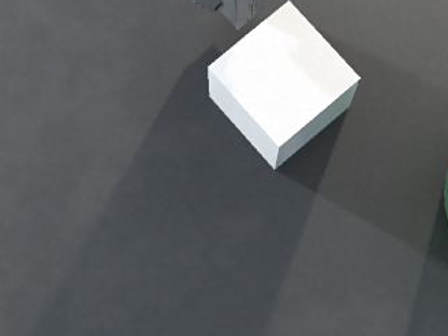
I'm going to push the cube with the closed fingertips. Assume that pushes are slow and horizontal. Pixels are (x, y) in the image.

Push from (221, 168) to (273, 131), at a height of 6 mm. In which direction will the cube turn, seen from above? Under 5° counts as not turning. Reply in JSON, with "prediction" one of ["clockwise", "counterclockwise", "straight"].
{"prediction": "counterclockwise"}
